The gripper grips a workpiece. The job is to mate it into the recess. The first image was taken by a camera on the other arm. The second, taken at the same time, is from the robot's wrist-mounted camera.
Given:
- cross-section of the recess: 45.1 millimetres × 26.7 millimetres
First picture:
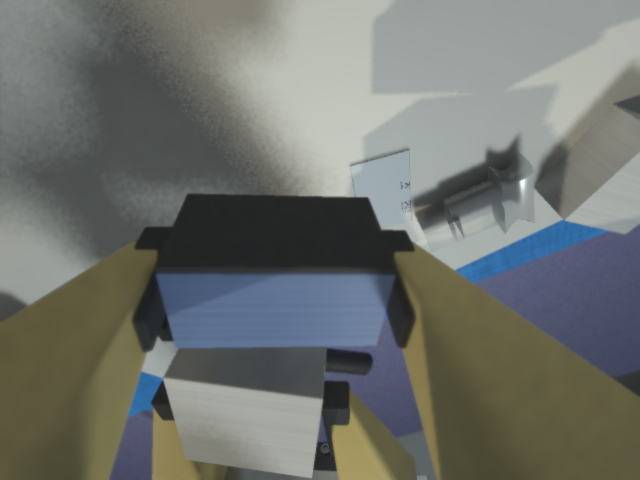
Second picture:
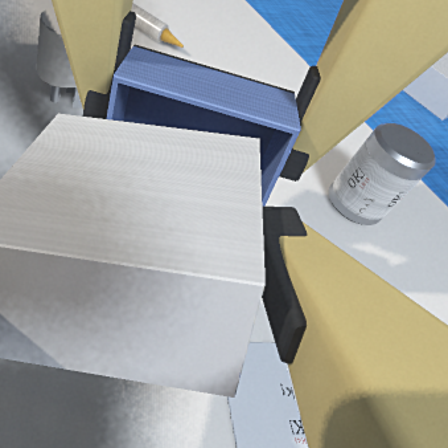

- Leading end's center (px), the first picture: (253, 350)
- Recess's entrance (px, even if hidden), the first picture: (278, 303)
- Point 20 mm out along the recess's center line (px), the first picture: (278, 349)
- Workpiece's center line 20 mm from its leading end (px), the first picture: (254, 390)
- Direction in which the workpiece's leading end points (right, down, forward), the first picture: [0.06, -0.83, -0.56]
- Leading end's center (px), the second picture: (154, 177)
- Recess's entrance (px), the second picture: (191, 154)
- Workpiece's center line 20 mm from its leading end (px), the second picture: (137, 226)
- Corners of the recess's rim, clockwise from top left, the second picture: (118, 82), (293, 133), (255, 216), (102, 172)
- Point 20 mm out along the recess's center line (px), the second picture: (182, 196)
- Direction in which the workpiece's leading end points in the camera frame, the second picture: [0.15, -0.58, 0.80]
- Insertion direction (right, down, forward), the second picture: [0.15, -0.61, 0.77]
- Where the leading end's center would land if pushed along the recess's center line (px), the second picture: (165, 141)
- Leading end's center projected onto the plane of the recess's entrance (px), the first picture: (250, 307)
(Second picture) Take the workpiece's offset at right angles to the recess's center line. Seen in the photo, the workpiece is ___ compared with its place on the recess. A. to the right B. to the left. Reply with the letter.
B
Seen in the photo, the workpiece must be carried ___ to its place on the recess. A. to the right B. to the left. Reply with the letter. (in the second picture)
A
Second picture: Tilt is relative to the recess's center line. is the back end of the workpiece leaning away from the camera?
no
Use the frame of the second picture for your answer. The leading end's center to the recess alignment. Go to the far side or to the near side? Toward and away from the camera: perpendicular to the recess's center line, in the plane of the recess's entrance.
Far side
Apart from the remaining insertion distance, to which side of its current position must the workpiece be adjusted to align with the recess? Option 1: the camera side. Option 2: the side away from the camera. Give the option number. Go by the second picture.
2
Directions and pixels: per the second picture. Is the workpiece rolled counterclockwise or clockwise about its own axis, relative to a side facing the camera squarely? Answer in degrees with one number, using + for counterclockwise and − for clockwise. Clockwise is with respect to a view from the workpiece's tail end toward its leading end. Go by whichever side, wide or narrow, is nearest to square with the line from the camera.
13.2
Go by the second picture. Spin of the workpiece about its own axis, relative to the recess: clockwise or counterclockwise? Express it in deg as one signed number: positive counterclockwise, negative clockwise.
9.8
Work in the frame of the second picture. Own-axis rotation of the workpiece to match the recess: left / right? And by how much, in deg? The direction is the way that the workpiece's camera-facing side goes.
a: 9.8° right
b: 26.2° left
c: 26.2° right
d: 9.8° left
a
